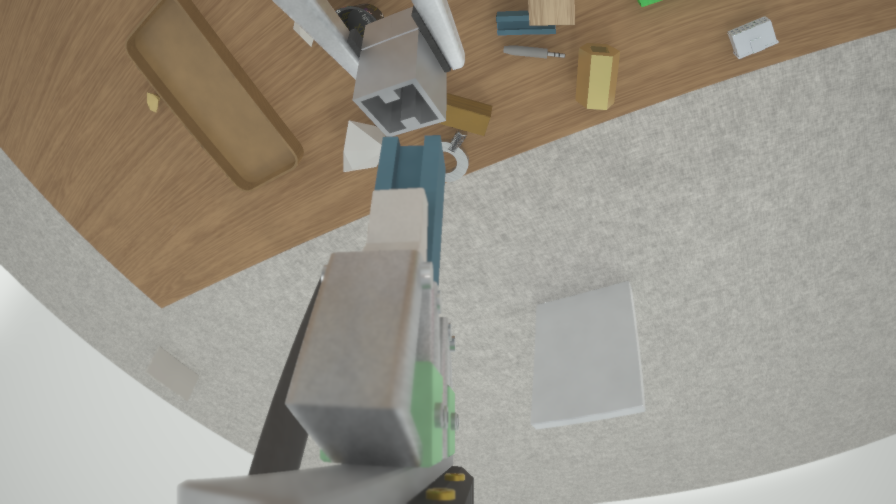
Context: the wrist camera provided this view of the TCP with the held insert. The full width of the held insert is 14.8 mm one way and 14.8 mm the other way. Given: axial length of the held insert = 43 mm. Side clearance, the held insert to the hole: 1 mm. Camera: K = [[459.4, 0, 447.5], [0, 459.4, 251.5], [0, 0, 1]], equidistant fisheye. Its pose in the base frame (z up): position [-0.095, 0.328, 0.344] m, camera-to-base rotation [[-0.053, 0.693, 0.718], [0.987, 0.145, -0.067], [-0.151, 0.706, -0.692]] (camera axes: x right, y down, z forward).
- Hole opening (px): [400, 110]
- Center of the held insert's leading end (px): [415, 152]
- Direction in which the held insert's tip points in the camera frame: [0.05, -0.90, 0.43]
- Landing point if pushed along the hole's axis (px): [417, 105]
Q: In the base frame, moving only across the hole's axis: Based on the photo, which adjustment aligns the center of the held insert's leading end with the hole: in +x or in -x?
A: +x
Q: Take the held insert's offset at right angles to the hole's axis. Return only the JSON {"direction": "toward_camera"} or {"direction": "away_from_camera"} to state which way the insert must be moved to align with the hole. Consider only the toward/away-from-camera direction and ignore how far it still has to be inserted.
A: {"direction": "away_from_camera"}
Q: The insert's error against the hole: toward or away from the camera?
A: Toward
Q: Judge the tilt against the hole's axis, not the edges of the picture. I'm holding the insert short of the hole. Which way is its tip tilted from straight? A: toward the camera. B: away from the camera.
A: B
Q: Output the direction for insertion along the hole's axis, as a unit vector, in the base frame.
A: [-0.36, -0.16, -0.92]
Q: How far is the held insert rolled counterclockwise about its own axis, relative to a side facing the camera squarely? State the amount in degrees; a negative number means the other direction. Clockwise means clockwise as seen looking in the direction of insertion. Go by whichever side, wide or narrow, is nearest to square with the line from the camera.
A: 12
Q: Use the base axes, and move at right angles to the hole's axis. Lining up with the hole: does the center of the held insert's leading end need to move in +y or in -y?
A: -y
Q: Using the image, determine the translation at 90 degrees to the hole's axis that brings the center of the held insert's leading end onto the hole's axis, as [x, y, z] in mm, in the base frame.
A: [2.3, -5.1, 0.0]
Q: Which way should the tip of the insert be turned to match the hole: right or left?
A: Left
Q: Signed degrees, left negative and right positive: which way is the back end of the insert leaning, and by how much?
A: -3°
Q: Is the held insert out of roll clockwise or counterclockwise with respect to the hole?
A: Clockwise
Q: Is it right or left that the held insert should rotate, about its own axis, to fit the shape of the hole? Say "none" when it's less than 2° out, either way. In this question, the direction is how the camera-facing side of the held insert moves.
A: Left
